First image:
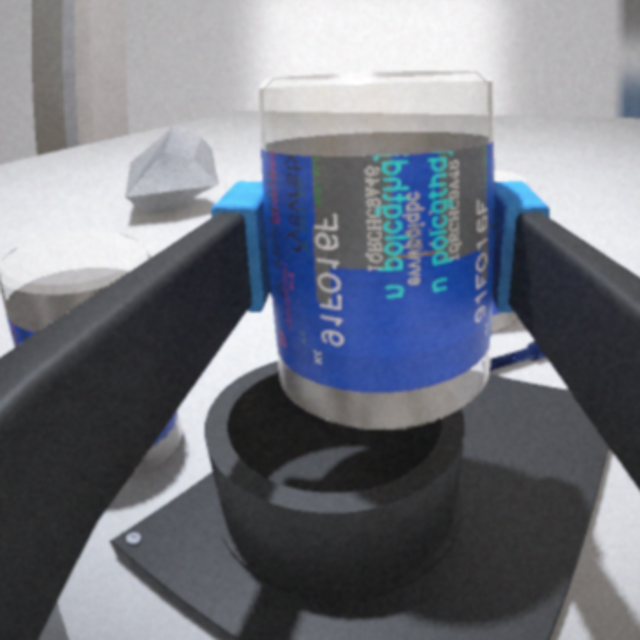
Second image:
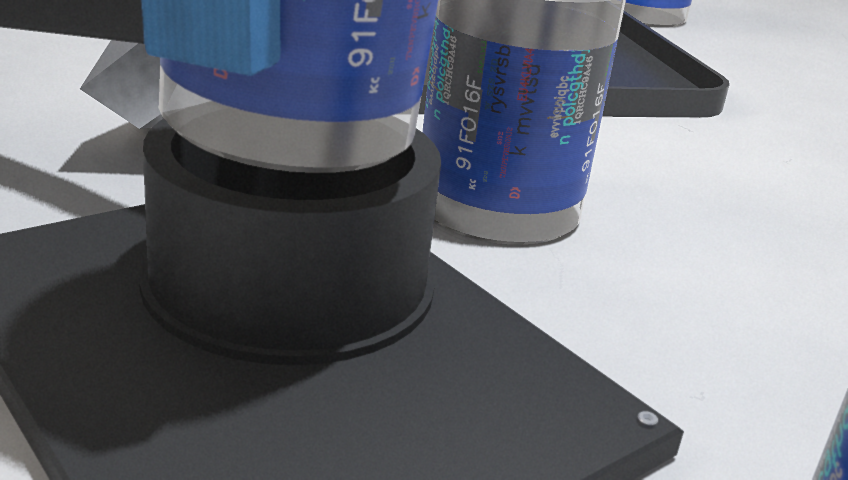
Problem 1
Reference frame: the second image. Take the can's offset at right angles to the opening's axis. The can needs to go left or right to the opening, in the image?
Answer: Right
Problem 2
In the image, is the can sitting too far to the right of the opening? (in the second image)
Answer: No
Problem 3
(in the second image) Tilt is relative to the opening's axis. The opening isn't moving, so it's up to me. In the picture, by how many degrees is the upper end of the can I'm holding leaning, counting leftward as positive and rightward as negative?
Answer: -4°
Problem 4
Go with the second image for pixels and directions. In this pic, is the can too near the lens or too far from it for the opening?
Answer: Too near
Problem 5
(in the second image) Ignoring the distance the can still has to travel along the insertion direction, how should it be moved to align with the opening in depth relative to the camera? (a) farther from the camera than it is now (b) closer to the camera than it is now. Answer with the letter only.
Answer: a
